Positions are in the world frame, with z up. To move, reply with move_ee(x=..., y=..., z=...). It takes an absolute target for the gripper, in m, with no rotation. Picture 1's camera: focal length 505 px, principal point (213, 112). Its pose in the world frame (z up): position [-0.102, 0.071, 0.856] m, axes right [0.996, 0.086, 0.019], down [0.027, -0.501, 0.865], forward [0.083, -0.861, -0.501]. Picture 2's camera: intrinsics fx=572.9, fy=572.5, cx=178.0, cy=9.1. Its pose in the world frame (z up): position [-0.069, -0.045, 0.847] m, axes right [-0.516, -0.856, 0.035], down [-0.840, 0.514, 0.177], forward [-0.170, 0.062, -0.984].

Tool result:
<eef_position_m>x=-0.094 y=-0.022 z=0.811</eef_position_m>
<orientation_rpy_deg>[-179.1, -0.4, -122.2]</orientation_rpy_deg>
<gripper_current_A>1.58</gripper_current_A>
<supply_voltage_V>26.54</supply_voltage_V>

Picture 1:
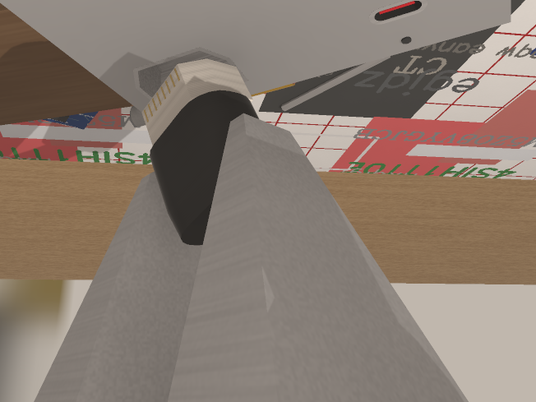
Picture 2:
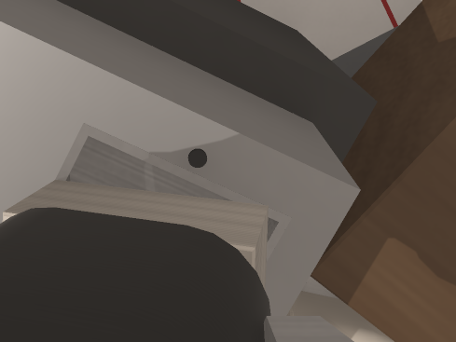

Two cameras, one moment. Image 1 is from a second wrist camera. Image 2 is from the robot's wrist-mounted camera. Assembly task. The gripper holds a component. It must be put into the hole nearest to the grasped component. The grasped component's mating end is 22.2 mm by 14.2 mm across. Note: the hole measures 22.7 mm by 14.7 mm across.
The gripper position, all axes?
x=-0.094 y=-0.022 z=0.811
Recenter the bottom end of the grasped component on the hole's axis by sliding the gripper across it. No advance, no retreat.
move_ee(x=-0.094, y=-0.022, z=0.811)
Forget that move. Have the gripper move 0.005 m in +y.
move_ee(x=-0.094, y=-0.017, z=0.811)
